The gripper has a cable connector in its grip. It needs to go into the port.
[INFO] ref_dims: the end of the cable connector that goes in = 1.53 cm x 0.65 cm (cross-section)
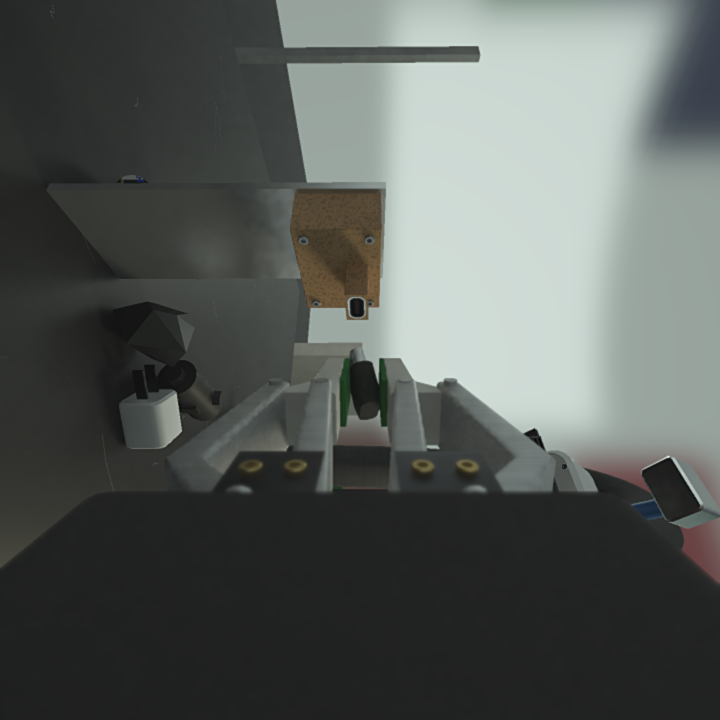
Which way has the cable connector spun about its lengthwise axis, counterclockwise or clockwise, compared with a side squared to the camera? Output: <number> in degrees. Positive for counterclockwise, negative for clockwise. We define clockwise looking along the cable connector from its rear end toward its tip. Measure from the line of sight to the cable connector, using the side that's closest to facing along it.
-12
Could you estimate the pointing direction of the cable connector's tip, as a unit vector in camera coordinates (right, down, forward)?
[-0.22, -0.84, 0.49]
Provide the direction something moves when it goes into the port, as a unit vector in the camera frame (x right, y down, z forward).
[0.00, -0.87, 0.49]
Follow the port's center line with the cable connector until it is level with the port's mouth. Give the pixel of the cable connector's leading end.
(356, 310)
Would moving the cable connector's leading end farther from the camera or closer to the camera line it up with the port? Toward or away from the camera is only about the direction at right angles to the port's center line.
Closer
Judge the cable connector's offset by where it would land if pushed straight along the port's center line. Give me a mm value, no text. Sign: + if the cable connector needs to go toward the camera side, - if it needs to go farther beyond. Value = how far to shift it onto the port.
1.7
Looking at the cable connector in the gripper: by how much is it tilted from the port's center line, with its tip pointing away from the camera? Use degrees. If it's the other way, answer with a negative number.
2
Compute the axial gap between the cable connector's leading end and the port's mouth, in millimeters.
26.6 mm
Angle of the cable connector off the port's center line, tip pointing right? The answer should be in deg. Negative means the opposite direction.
-13
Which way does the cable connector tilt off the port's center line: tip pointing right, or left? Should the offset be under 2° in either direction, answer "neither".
Left
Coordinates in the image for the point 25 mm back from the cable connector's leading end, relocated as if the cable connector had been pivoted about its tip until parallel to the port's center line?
(355, 406)
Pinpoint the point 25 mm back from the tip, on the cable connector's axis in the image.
(368, 404)
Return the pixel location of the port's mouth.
(356, 308)
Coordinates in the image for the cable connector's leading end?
(356, 356)
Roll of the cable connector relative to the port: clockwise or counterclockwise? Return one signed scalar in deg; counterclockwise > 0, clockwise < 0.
-6
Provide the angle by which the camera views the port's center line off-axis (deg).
53°
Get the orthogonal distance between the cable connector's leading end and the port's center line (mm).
1.7 mm
